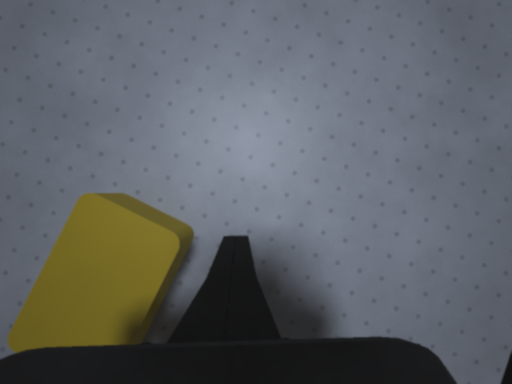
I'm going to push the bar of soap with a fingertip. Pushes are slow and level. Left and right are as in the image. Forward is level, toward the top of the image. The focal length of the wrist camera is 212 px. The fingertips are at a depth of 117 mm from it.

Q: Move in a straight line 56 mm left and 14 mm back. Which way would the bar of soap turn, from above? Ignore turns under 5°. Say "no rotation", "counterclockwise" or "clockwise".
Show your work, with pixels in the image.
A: The push goes from (236, 240) to (134, 265).
In the image, it goes mostly left.
The center of mass is at (111, 281). Projected to the push's height, it's at (105, 284).
The push's line passes above the center of mass.
Pushing left, above the center of mass, turns it counterclockwise.
Answer: counterclockwise

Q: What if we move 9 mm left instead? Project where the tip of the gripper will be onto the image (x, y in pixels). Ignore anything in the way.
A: (219, 240)
